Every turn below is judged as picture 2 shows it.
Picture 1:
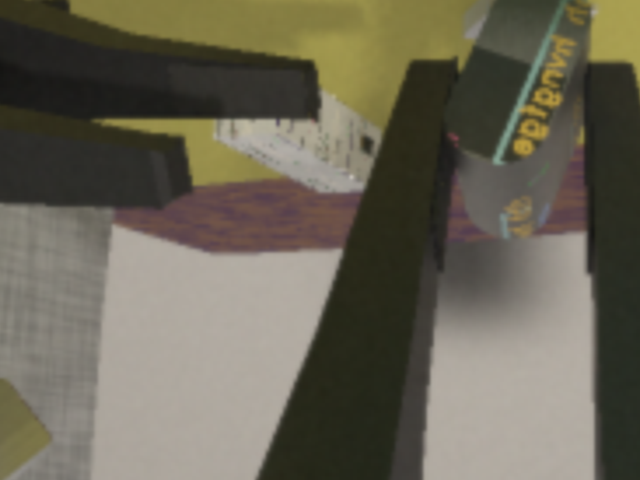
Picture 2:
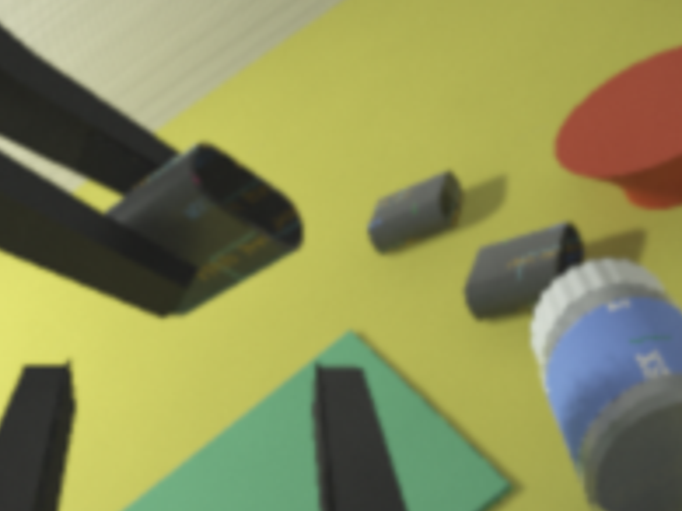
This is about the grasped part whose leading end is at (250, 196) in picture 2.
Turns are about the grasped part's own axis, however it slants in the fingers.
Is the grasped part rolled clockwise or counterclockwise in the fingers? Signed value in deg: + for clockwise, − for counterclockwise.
-20
